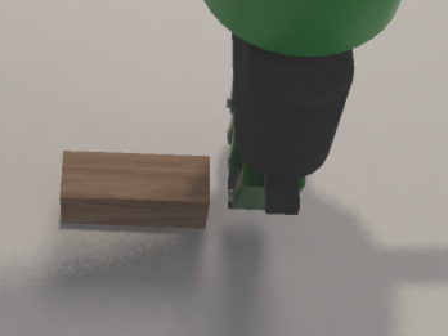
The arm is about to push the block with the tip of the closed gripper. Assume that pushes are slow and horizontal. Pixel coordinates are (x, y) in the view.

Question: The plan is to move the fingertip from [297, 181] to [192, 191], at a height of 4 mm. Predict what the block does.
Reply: It slides along with almost no turn.
